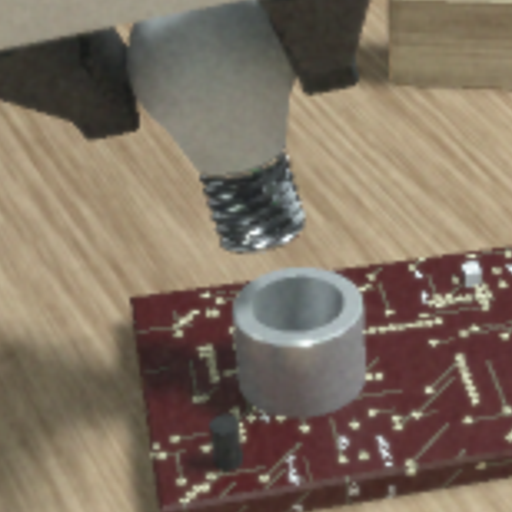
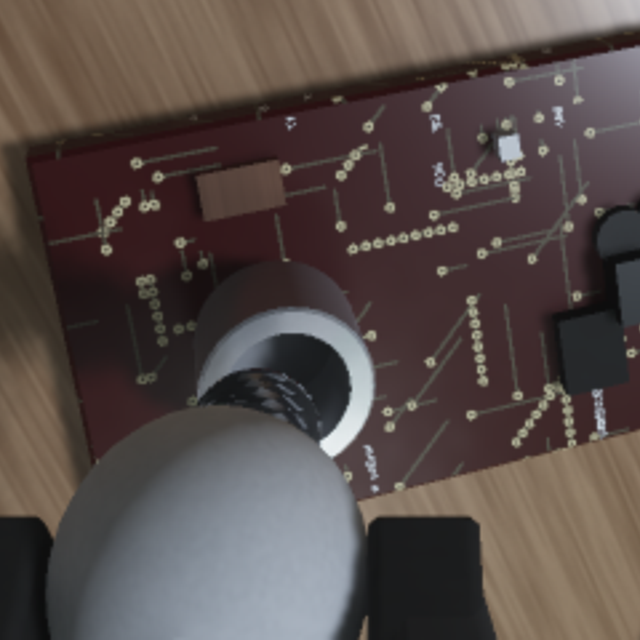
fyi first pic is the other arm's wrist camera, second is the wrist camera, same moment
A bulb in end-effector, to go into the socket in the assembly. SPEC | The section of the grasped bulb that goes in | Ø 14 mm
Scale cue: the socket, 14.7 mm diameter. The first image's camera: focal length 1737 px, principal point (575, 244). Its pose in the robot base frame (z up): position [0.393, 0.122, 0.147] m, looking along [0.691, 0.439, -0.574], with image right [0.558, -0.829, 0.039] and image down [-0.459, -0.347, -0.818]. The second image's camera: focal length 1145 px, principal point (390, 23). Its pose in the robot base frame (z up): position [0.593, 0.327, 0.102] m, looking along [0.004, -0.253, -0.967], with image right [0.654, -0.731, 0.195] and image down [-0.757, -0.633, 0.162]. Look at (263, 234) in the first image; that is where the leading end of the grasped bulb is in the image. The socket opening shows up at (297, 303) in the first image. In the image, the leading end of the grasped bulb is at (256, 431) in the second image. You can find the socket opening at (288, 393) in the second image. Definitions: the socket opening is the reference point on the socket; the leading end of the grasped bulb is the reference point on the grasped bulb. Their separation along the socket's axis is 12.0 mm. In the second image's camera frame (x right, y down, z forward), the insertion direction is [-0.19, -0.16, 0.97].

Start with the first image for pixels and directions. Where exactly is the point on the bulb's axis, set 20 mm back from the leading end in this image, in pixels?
(229, 117)
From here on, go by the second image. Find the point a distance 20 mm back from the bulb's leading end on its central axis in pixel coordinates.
(229, 518)
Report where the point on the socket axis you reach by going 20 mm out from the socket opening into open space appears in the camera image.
(310, 491)
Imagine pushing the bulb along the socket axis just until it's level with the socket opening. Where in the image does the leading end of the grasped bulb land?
(248, 377)
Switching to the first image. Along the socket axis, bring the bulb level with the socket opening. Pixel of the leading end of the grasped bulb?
(268, 296)
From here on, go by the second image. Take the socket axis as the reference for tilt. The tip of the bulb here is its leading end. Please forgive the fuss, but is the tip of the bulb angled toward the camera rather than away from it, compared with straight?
No
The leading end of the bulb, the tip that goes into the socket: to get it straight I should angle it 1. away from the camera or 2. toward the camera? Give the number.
2
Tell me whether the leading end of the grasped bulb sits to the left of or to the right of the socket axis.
left
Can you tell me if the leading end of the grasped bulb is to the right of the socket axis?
no
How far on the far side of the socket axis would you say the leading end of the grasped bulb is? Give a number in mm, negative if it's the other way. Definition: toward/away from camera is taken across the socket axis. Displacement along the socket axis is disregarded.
-3
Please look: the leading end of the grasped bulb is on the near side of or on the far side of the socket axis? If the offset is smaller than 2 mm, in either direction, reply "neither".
near side
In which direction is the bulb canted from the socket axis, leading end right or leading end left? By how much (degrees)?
right, 10°
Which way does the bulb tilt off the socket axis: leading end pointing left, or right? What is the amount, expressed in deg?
right, 10°
